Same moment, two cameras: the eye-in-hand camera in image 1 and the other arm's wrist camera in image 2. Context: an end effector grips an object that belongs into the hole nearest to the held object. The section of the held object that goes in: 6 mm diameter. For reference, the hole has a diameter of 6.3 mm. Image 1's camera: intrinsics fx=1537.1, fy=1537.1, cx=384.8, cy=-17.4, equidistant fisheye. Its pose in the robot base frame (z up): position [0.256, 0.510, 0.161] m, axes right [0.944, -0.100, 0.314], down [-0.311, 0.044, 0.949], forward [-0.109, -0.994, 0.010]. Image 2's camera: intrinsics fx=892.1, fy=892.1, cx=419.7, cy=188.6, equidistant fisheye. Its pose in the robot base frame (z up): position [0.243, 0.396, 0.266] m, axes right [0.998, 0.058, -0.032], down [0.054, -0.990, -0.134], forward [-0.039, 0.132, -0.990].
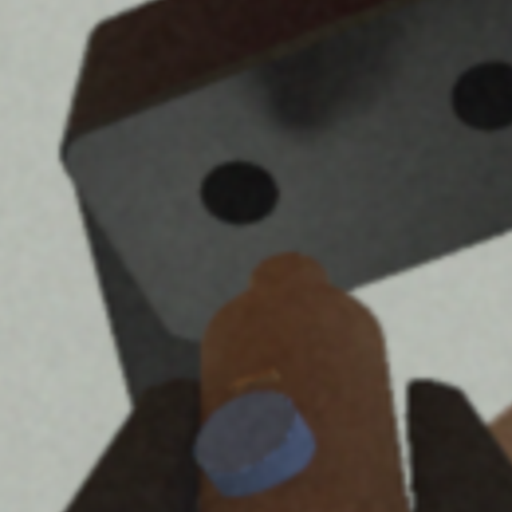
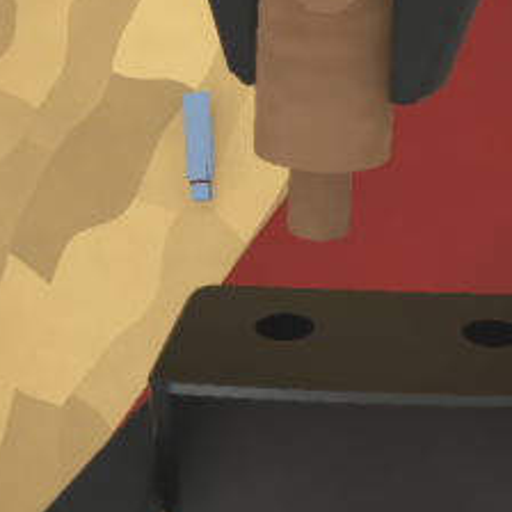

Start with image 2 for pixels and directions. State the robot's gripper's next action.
Tilt the object's rear end 2.3° to the left, pivoting on its tip. Shift the object 3 mm to the left and 2 mm away from the viewer. Then push it straight in.
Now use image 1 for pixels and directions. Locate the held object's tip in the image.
(288, 283)
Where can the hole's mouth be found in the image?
(239, 193)
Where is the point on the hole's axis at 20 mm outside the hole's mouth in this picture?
(229, 358)
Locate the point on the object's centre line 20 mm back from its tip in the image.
(302, 476)
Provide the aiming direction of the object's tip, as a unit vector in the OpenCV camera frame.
[-0.09, -0.45, 0.89]
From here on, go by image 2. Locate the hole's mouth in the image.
(285, 326)
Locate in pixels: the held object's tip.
(317, 229)
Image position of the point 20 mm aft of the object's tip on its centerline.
(329, 22)
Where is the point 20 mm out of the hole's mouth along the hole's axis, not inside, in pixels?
(282, 138)
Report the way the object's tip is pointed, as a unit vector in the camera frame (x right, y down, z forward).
[-0.08, 0.94, 0.32]
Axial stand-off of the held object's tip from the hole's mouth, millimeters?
12 mm
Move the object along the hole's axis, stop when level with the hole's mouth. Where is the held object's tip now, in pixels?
(318, 335)
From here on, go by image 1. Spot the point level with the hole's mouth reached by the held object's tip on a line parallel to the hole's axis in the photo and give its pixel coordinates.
(289, 194)
